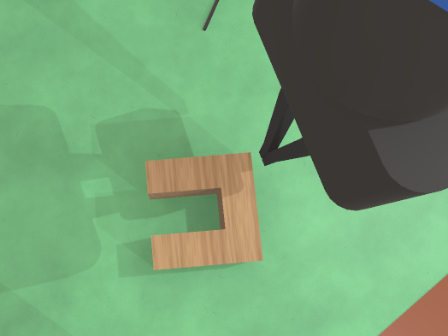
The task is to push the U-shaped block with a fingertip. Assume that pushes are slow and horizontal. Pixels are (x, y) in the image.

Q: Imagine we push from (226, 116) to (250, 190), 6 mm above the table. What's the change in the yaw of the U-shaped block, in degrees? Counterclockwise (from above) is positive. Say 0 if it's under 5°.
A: -25
